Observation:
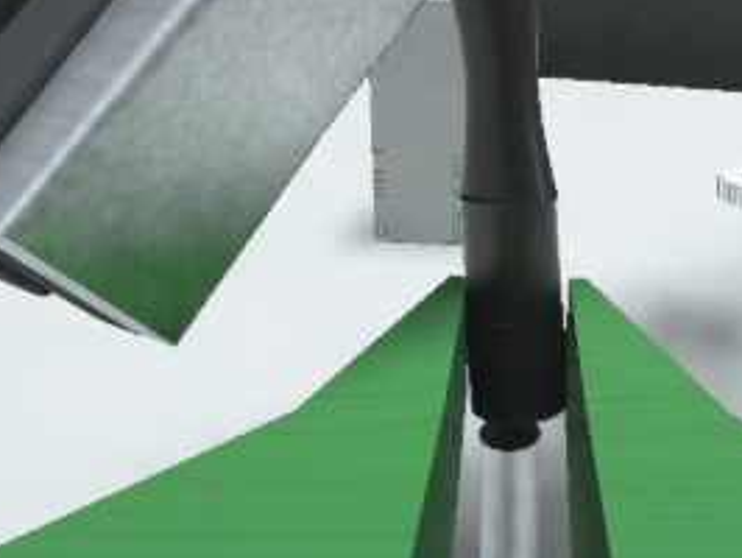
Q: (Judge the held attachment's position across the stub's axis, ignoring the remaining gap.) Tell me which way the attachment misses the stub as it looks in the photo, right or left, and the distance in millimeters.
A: Right, 1 millimeter
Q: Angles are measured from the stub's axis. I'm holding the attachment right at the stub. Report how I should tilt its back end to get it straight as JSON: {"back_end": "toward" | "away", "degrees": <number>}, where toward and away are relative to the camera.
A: {"back_end": "toward", "degrees": 10}
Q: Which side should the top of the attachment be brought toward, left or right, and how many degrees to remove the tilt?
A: Right, 4°
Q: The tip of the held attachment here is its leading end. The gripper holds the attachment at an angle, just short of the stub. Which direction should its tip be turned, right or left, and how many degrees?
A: Left, 4 degrees
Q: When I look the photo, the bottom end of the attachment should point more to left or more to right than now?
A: left
